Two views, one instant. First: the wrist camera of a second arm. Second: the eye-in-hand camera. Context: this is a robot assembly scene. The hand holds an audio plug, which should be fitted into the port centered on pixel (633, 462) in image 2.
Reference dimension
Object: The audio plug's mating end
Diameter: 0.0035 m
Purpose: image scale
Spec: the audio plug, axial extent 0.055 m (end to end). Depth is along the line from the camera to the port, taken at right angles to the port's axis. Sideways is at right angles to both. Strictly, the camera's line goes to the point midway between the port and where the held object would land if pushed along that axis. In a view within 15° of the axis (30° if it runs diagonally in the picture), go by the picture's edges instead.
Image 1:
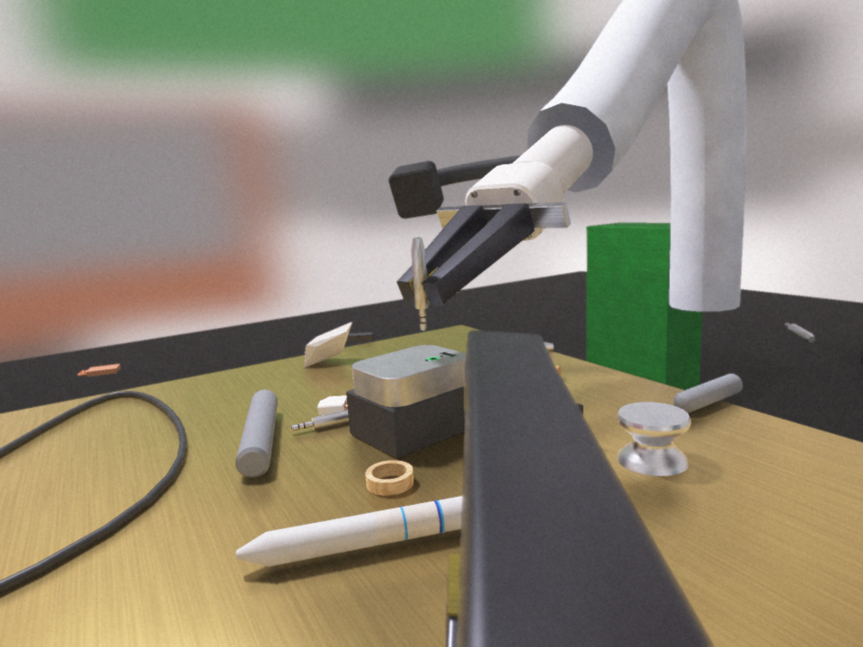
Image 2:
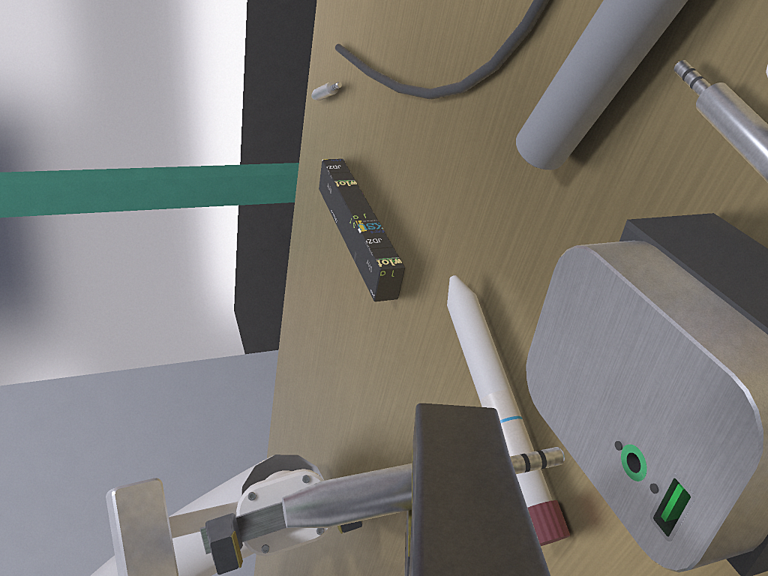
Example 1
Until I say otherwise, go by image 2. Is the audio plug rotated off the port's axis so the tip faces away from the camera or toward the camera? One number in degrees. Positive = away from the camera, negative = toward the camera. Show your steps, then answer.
If it were straight, the audio plug would be seen about 57° from end-on
It's seen about 63° from end-on
Its rear end leans 63 - 57 = 6° away from the camera, so its tip points toward the camera
Answer: -6

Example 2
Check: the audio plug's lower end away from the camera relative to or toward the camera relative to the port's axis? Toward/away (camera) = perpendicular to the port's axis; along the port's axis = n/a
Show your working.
Image 2: tip at x=561, y=455, port at x=633, y=462
Image 1: tip at x=423, y=329, port at x=433, y=358
Let g be the gap along the axis, d the offset away from image 2's camera, and s the offset downward in image 2
s ≈ -4.4 mm
In image 2 it looks 12.7 mm out along the axis: 0.79 g + 0.61 d + 0.01 s = 12.7
In image 1 it looks 17.6 mm out along the axis: 0.96 g - 0.28 d + 0.01 s = 17.6
Solving: g = 17.8 mm, d = -2.1 mm
Answer: toward
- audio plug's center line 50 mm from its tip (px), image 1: x=417, y=246
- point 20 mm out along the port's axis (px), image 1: x=431, y=326
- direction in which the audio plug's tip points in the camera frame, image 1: [0.06, 0.95, 0.31]
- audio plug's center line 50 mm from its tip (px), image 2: x=311, y=507
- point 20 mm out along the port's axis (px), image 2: x=552, y=481
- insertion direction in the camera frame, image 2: [0.93, -0.10, 0.35]
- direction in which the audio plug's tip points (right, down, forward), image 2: [0.96, -0.12, 0.26]
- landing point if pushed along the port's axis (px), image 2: x=633, y=439
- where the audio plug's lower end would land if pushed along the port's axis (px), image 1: x=425, y=358

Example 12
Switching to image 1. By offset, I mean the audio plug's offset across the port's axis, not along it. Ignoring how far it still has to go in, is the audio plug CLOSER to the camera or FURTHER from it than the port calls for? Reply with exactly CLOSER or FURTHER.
FURTHER

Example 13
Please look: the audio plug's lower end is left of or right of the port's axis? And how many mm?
left, 4.5 mm

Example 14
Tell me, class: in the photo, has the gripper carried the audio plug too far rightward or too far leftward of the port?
It has carried it too far leftward.
